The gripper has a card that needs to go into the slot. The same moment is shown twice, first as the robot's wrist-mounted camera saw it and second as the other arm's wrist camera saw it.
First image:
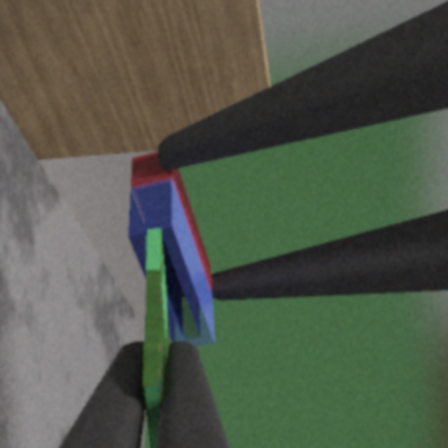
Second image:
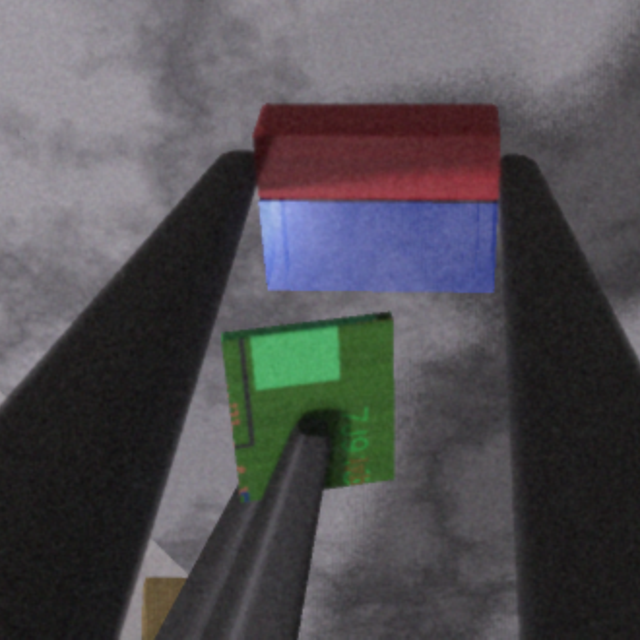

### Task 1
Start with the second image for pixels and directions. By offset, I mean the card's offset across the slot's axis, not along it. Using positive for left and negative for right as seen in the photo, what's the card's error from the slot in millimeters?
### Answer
+10.5 mm
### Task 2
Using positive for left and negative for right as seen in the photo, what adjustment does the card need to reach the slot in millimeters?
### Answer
-10.5 mm
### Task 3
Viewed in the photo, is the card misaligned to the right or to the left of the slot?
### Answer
Left
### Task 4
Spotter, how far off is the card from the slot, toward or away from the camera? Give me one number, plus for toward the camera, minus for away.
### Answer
-0.8 mm
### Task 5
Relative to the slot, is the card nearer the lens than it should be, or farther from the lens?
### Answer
Farther
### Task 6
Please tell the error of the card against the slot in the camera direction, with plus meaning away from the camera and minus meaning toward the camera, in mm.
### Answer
+0.8 mm
